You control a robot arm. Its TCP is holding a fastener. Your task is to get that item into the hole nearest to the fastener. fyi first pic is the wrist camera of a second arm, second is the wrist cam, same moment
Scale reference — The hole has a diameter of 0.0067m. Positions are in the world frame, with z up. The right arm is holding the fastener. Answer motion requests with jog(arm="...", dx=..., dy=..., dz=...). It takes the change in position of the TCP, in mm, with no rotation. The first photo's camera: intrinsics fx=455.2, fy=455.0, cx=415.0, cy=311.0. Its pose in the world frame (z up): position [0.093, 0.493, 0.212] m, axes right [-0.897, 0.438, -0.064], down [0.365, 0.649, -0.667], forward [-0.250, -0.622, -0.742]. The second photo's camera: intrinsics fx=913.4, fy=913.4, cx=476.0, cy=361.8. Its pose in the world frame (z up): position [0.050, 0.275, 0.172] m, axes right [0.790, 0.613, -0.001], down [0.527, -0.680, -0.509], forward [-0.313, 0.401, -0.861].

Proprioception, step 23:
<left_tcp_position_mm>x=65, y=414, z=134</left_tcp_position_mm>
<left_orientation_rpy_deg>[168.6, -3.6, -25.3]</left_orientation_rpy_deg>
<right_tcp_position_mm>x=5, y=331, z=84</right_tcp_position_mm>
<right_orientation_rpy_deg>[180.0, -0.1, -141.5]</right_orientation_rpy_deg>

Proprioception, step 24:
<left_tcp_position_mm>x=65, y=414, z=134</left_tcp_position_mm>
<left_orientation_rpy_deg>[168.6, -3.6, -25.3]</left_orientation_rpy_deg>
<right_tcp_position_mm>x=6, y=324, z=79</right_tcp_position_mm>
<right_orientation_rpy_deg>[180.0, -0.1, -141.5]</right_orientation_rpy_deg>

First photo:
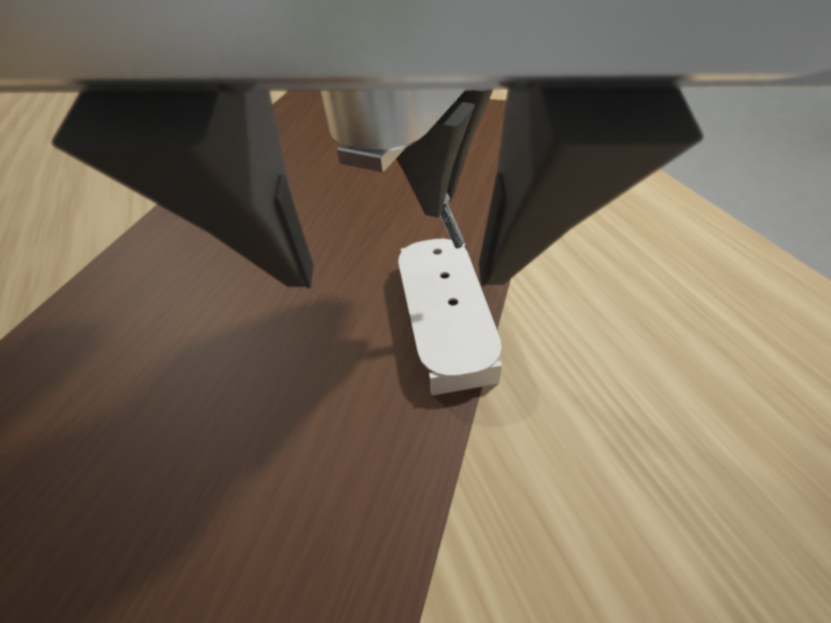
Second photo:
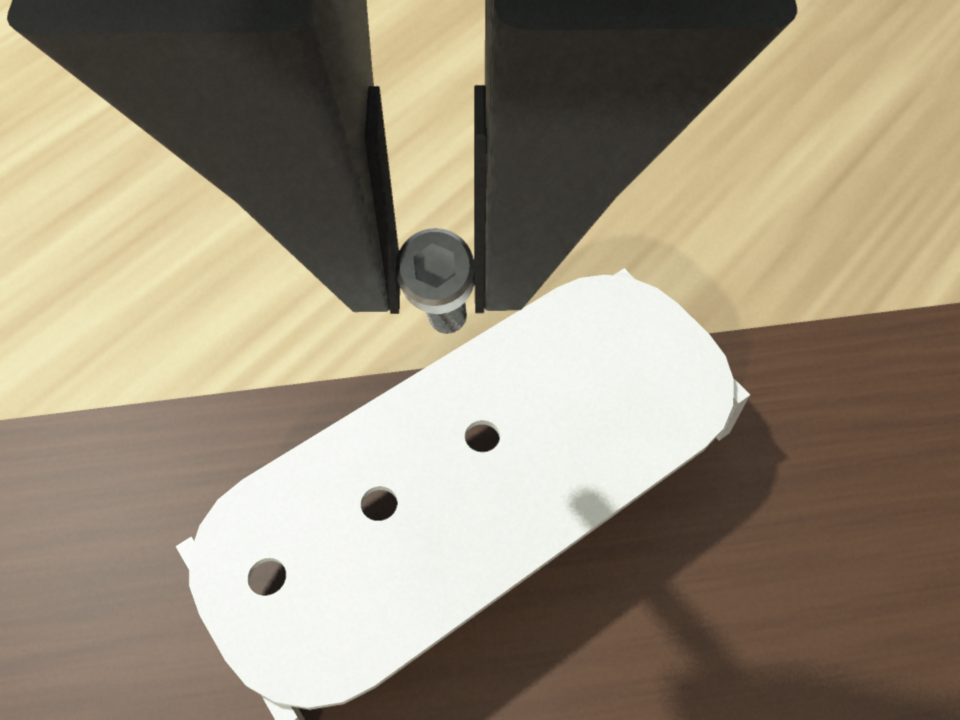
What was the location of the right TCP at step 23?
x=5, y=331, z=84

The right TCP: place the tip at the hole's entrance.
jog(arm="right", dx=5, dy=2, dz=-38)
